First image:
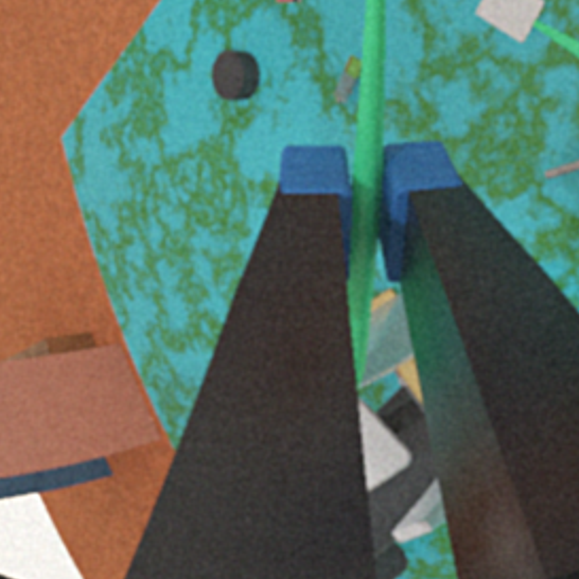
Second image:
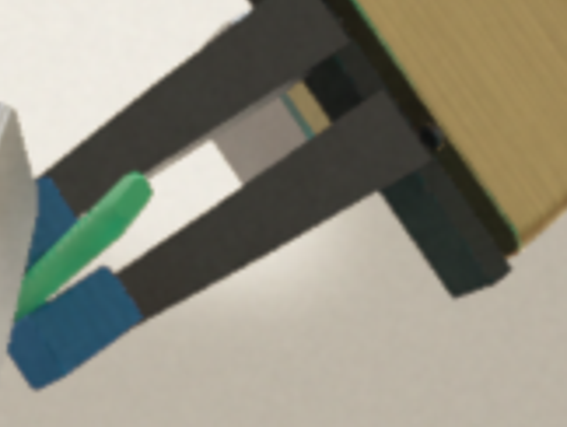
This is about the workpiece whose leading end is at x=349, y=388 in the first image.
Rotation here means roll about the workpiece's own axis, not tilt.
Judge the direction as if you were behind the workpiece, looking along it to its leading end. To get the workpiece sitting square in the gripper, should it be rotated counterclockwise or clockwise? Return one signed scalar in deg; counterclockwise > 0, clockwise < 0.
+17
